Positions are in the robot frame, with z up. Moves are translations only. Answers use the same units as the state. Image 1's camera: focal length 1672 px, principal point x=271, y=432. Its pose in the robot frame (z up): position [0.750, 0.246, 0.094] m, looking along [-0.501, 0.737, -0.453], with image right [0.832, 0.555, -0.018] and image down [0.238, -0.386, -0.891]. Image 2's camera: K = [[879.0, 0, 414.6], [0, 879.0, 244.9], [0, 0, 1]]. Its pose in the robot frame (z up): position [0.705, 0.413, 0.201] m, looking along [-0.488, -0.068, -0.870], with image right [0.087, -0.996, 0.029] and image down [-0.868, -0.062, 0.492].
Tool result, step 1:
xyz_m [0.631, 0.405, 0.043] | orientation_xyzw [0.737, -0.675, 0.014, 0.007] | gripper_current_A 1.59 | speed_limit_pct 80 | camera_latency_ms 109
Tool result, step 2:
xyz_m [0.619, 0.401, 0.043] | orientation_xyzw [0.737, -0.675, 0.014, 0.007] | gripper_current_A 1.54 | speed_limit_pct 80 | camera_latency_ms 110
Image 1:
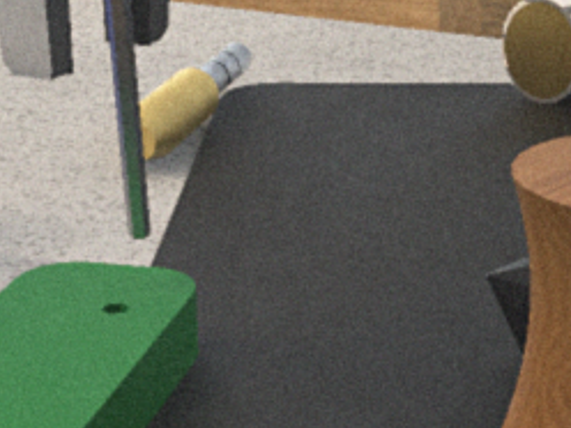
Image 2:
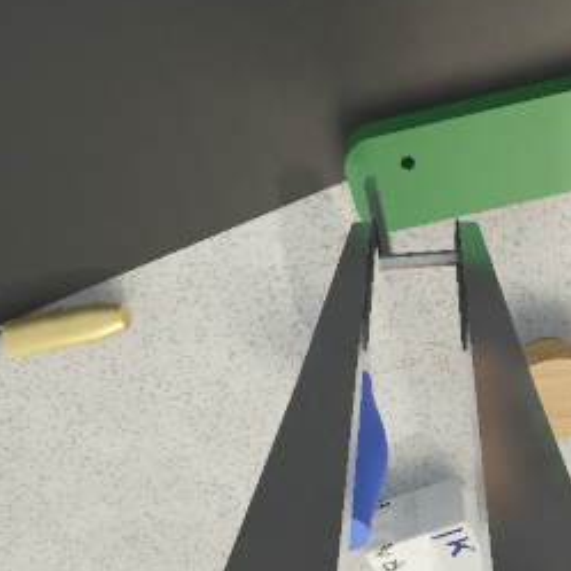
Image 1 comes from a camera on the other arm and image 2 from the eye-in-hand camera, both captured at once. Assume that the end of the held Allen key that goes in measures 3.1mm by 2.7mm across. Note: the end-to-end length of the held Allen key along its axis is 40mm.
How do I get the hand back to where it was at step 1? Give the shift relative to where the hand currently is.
[0.012, 0.004, 0.000]

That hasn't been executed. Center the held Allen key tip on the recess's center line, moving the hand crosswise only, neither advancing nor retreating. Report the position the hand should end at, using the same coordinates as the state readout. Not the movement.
[0.621, 0.392, 0.043]
